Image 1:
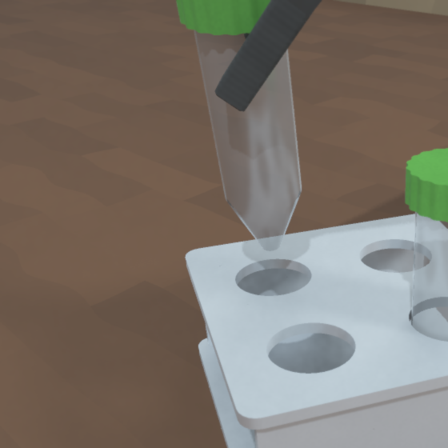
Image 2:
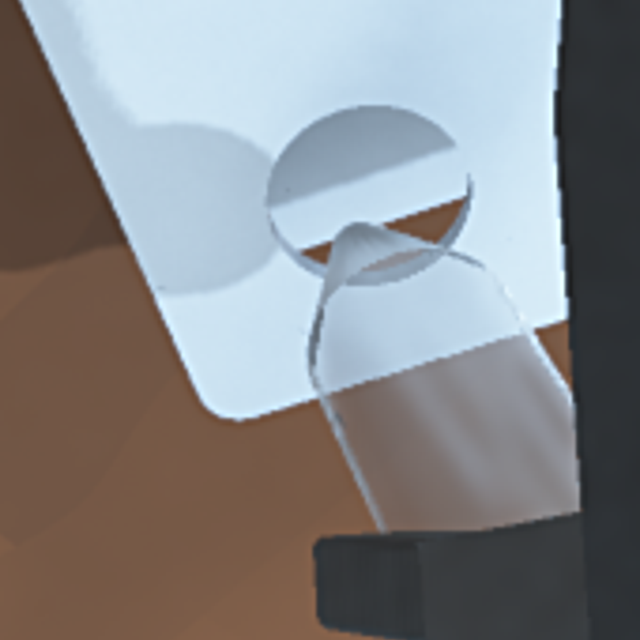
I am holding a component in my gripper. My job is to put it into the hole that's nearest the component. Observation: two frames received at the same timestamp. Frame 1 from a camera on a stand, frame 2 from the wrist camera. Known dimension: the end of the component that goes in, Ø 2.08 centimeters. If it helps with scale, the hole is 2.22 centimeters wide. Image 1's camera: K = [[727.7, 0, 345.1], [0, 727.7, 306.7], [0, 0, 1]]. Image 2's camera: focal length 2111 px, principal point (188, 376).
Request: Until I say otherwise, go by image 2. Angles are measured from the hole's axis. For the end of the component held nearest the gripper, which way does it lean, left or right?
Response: right
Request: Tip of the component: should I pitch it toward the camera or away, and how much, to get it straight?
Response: Away, 4°
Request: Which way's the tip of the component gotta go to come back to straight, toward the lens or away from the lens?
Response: Away
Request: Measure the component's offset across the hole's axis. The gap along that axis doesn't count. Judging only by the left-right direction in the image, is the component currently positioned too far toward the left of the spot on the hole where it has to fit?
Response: Yes
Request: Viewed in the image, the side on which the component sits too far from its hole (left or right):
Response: Left
